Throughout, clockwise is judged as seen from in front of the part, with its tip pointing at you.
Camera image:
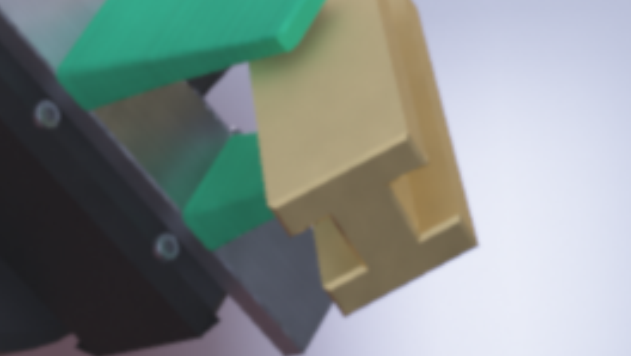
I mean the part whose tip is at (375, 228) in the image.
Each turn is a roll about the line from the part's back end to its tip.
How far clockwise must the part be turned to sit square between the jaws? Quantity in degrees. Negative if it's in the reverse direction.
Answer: -6
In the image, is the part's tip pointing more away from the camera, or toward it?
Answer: Toward
